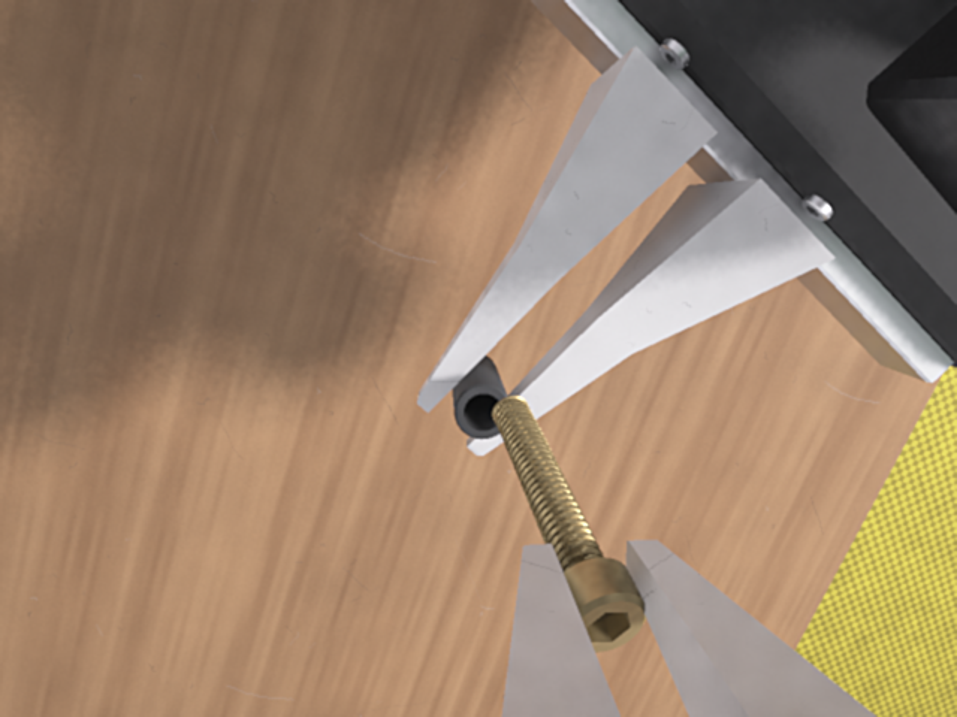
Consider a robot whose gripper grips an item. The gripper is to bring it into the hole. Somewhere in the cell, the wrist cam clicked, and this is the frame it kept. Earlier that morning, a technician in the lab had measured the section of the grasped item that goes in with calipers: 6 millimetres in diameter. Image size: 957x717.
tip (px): (510,410)
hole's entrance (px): (483,412)
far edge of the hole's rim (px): (488,430)
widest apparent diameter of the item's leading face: 37 px
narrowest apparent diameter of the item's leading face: 29 px
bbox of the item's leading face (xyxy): [492, 394, 528, 425]
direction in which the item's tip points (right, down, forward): [-0.22, -0.51, 0.83]
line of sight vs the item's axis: 39 degrees
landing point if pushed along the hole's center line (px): (505,398)
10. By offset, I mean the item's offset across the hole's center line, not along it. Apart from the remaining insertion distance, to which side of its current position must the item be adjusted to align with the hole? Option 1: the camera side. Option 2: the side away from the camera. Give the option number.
2
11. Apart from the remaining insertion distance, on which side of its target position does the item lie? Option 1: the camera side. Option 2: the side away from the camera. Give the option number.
1
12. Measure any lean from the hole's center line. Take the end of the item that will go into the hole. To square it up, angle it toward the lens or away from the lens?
Away from the lens
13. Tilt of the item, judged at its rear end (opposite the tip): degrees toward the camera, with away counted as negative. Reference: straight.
-22°
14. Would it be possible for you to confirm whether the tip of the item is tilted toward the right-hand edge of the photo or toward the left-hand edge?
It is tilted toward the left-hand edge.
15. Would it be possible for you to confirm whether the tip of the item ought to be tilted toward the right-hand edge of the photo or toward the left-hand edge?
It ought to be tilted toward the right-hand edge.
